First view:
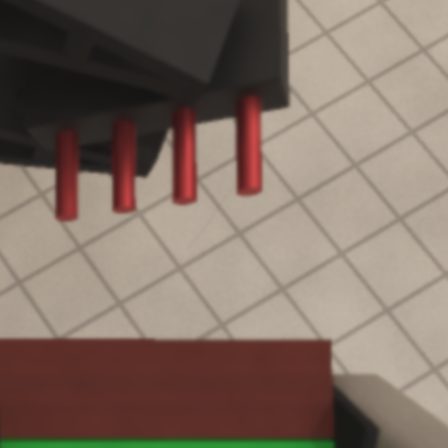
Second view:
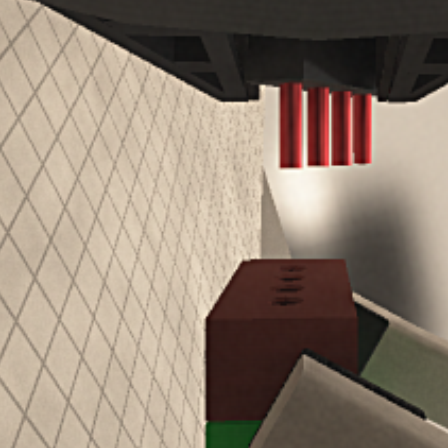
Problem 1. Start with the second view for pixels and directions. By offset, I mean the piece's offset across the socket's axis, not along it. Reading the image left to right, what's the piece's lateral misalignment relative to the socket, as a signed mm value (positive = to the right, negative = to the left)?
+6.3 mm

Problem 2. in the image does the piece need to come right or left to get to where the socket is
left

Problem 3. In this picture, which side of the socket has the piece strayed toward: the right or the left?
It has strayed toward the right.
